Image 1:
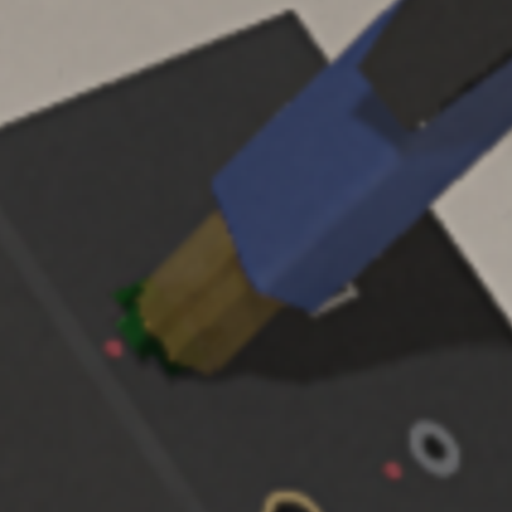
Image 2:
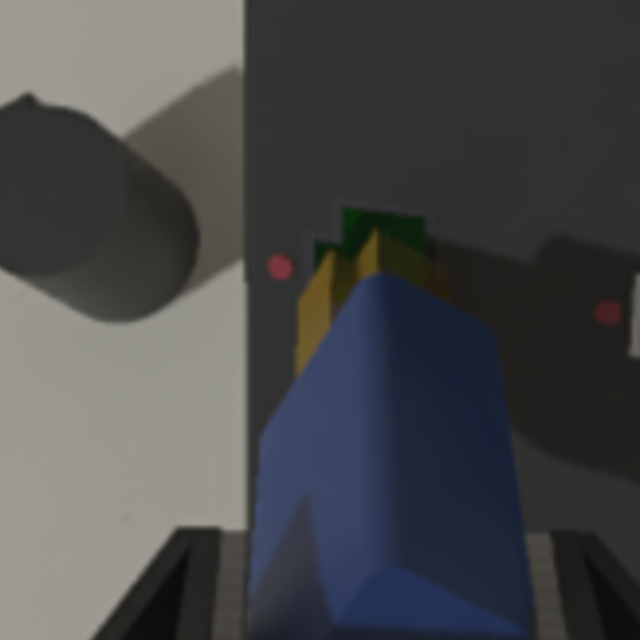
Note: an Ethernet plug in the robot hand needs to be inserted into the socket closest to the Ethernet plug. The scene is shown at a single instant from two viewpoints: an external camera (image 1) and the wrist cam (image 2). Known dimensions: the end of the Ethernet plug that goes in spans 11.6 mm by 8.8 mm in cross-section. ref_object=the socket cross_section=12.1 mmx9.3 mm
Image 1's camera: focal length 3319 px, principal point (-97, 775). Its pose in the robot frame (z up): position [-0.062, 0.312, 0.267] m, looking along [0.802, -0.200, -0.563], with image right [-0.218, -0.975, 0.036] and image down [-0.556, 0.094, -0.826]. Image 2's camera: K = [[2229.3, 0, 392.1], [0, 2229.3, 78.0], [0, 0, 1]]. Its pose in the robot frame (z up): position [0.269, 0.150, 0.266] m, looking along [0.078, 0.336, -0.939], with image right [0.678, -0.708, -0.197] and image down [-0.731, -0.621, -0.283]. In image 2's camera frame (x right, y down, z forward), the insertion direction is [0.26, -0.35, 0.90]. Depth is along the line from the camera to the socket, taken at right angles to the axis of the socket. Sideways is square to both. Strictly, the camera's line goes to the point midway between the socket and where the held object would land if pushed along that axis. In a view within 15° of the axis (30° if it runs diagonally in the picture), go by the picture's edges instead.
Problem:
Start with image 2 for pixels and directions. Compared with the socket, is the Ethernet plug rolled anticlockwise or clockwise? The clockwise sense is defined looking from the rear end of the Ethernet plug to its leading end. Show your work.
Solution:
Across its leading end, its midline runs from (327, 280) to (421, 331)
Matched to the socket, that would run from (319, 305) to (429, 306)
So it's rolled about 29° clockwise
Answer: Clockwise
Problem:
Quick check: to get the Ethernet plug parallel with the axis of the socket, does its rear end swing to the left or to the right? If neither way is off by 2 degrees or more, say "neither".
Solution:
Left
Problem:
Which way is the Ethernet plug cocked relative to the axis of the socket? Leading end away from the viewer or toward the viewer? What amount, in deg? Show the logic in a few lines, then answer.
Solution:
Leading end at (374, 305)
30 mm back along its center line: (380, 491)
If it were straight, that would be at (255, 501)
The difference has a component of 63.5 px toward the viewer
At about 12.21 px/mm, that's 63.5 / 12.21 = 5.2 mm
Its rear end leans asin(5.2 / 30) = 10° that way, so its leading end points away from the viewer
Answer: 10 degrees away
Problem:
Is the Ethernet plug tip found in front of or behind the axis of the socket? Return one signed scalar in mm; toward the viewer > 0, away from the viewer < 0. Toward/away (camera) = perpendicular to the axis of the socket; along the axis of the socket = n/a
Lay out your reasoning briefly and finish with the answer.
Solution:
Image 2: leading end at (374, 305), socket at (382, 279)
Image 1: leading end at (175, 330), socket at (160, 327)
Let g be the gap along the axis, d the offset away from image 2's camera, and s the offset to the right in image 2
s ≈ 0.6 mm
In image 2 it looks 2.1 mm out along the axis: 0.5 g + 0.86 d = 2.1
In image 1 it looks 1.0 mm out along the axis: 0.73 g - 0.45 d + 0.52 s = 1.0
Solving: g = 1.8 mm, d = 1.4 mm
Answer: -1.4
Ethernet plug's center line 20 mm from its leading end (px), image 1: (291, 218)
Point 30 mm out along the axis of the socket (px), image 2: (265, 468)
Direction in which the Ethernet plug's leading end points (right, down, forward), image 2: [-0.02, -0.32, 0.95]
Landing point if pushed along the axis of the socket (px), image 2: (380, 296)
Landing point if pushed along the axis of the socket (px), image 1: (166, 338)
